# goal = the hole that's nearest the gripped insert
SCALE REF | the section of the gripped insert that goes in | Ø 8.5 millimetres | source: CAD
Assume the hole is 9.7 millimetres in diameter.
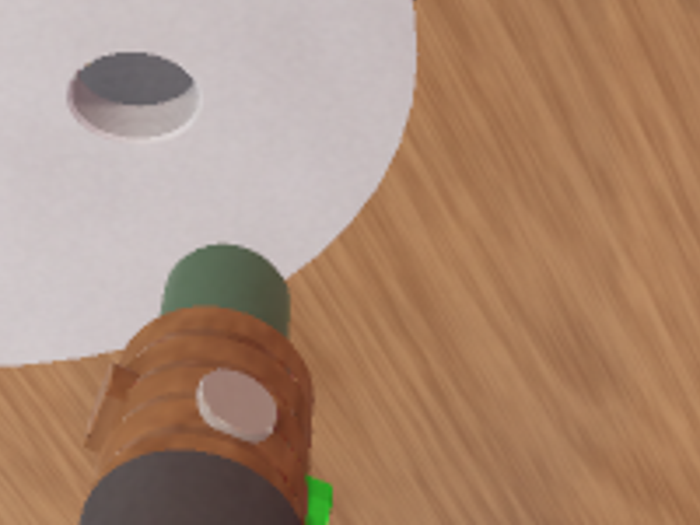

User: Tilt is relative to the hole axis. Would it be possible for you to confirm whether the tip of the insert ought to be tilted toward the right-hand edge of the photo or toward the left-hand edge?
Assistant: It ought to be tilted toward the left-hand edge.
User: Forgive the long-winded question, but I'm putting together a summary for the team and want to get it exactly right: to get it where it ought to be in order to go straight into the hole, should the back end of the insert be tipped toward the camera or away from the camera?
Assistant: Away
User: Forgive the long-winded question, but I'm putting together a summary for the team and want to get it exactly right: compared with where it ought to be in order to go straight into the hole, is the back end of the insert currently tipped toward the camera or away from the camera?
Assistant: Toward
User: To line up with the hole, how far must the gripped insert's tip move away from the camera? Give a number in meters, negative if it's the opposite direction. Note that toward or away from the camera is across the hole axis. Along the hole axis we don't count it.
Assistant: 0.0005
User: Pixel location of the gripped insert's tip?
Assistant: [227, 296]
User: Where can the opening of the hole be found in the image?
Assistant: [134, 99]
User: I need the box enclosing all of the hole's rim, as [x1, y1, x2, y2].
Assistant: [71, 55, 198, 141]
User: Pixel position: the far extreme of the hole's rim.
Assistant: [134, 141]
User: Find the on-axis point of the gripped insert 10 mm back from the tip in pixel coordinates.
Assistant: [213, 396]
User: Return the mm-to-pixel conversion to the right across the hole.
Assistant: 13.2
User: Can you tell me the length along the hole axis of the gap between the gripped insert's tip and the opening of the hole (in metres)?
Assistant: 0.0171
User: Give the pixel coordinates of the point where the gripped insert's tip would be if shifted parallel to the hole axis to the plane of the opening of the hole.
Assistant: [228, 98]
